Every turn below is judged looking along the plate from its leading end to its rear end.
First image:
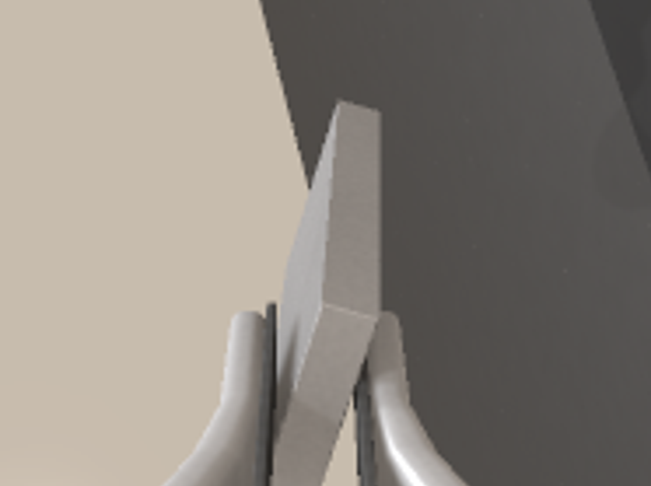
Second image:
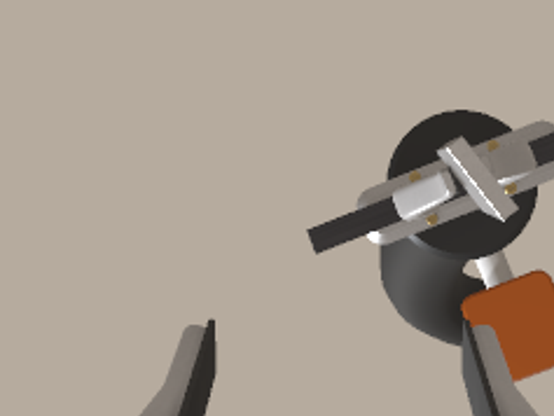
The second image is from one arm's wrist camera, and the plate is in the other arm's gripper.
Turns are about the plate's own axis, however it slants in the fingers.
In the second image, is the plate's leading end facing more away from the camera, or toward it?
toward

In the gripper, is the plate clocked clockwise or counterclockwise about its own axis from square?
counterclockwise
